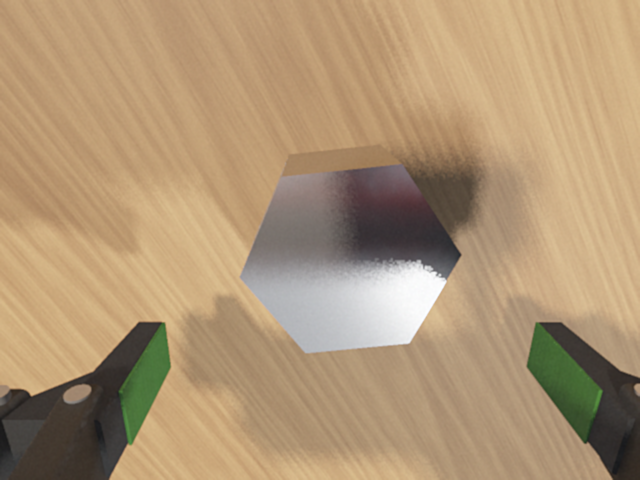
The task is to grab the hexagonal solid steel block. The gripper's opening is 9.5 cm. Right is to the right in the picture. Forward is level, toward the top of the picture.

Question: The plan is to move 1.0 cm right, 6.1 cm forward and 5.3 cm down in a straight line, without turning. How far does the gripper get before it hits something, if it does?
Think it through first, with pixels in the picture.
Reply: Path of the gripper's tip: (350, 344) to (371, 93)
Height above the table: 4.0 cm to -1.4 cm
After 6.2 cm, a finger hits the table at (523, 122).
Answer: About 6.2 cm
